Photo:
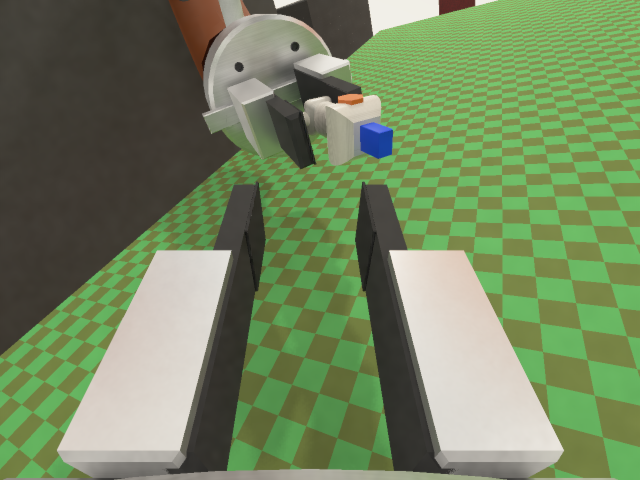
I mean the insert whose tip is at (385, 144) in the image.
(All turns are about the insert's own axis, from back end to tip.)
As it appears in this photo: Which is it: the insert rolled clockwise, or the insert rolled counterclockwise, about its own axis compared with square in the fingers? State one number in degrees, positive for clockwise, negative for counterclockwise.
10
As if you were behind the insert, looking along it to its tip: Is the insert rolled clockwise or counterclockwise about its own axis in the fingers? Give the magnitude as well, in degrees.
counterclockwise, 10 degrees
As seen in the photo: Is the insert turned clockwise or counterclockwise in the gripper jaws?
clockwise
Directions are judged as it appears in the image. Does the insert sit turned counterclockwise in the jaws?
no
